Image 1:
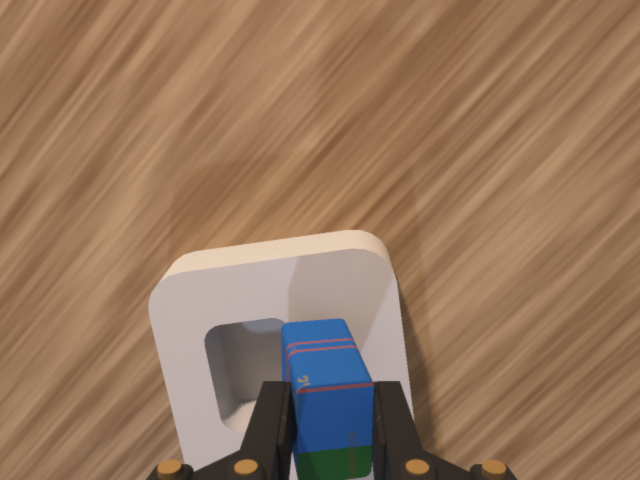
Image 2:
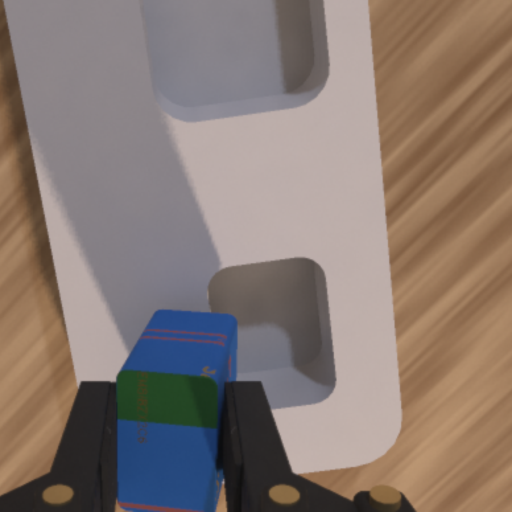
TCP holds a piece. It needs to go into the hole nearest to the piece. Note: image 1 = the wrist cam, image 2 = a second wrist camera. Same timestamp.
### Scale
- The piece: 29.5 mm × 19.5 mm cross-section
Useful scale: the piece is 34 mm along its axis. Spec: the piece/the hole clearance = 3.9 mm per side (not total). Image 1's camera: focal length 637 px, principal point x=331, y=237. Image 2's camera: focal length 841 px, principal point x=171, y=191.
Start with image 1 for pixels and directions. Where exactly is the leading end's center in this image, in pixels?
x=313, y=364
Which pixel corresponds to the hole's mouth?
x=255, y=376
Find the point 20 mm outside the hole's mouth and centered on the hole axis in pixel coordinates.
x=247, y=410
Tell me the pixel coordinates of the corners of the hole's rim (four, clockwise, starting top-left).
x=200, y=327, x=289, y=315, x=308, y=423, x=223, y=434
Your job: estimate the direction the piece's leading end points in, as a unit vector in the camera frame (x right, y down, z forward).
[-0.18, -0.33, 0.93]
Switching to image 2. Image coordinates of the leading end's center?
x=194, y=372
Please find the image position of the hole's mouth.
x=272, y=336
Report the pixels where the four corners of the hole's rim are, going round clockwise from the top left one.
x=203, y=270, x=323, y=253, x=338, y=400, x=224, y=415
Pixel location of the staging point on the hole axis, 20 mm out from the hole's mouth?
x=283, y=377
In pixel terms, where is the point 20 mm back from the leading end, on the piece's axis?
x=179, y=411
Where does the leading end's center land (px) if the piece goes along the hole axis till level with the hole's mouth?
x=193, y=362
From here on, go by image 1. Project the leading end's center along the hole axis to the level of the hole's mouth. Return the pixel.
x=314, y=357
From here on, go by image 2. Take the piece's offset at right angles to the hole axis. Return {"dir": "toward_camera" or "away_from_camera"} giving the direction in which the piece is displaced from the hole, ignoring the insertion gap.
{"dir": "away_from_camera"}
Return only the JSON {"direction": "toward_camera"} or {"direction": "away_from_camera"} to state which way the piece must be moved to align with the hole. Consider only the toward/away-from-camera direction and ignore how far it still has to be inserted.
{"direction": "toward_camera"}
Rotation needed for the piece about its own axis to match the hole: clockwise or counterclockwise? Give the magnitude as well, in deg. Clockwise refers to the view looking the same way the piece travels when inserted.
Counterclockwise, 8°
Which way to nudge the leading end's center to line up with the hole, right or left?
Right
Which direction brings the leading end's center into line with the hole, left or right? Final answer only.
Right
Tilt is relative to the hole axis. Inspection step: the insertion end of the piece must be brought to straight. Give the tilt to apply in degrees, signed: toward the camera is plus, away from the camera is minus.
5°
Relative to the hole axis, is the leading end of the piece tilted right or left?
Right
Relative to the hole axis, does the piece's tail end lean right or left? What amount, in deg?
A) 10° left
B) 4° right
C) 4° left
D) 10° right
A
